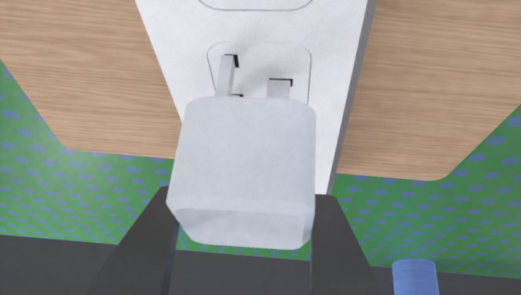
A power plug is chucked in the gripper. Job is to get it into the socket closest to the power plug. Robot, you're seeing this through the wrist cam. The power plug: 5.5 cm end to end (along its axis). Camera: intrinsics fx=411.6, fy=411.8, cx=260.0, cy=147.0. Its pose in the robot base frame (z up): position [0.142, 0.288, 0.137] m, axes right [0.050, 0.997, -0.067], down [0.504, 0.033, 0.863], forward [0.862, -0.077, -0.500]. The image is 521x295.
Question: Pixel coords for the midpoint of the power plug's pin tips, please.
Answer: (258, 82)
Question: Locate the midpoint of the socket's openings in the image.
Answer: (260, 82)
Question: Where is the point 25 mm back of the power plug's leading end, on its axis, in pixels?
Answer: (251, 142)
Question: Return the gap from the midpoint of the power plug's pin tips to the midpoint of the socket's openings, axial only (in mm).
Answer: 2.3 mm
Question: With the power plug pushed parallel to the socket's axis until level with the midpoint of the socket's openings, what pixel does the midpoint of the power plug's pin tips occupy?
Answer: (258, 77)
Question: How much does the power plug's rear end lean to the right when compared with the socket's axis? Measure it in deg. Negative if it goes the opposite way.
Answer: -1
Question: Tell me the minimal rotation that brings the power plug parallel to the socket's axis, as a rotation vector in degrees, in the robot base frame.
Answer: [-1, -1, 0]
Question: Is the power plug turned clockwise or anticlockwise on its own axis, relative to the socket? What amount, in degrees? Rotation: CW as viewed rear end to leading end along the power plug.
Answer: 0°
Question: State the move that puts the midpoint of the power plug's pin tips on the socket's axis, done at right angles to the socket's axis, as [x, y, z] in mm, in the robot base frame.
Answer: [2.8, 0.6, 0.0]
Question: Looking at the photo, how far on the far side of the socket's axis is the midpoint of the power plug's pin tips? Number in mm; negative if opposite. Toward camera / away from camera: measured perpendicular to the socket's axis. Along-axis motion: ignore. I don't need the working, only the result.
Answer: -2.7
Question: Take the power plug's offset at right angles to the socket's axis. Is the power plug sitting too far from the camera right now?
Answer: No
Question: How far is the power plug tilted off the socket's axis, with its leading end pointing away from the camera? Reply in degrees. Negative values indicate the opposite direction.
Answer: -1
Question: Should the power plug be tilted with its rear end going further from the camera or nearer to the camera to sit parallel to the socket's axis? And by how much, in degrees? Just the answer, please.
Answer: nearer, 1°
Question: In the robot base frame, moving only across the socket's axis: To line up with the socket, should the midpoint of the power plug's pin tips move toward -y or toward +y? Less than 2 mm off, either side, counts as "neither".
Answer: neither
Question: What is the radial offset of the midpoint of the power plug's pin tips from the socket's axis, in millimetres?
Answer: 2.9 mm
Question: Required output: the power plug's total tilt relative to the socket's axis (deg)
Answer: 1°
